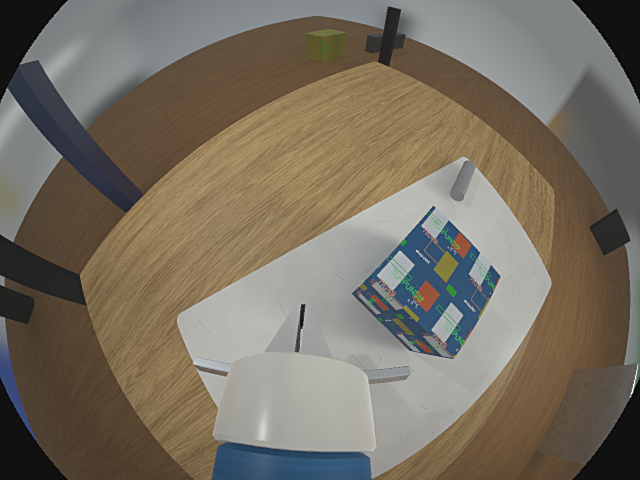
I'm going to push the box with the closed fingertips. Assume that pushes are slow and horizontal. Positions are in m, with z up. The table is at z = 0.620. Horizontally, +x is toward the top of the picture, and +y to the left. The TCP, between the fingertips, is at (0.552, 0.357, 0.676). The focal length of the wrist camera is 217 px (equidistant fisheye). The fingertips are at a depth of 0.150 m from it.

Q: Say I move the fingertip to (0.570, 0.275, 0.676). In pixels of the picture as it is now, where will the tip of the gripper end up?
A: (409, 281)

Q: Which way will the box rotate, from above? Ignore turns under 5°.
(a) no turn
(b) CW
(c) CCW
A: b
